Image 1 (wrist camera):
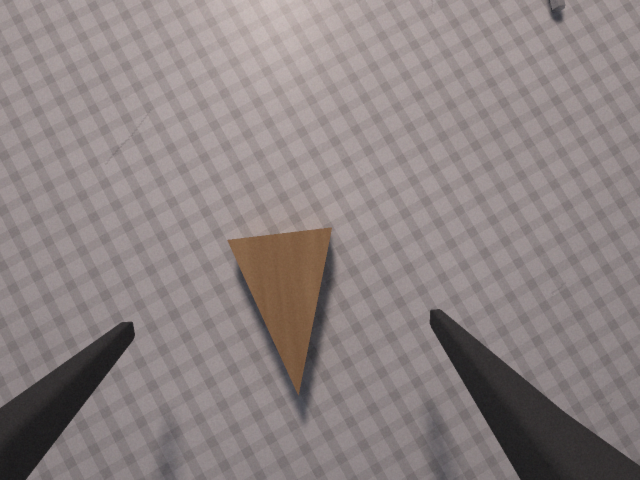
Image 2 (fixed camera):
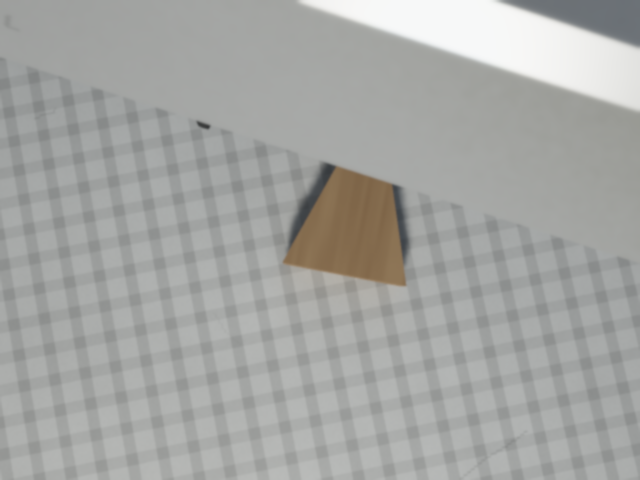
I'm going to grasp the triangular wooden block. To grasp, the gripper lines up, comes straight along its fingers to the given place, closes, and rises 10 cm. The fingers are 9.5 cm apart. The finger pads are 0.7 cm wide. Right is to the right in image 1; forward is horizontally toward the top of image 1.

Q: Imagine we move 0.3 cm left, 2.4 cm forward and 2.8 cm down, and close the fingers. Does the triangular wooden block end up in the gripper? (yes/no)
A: yes

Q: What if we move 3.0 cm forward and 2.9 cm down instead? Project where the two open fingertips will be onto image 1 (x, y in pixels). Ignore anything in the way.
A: [169, 241] and [407, 233]

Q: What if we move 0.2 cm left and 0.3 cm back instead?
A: [128, 339] and [425, 326]
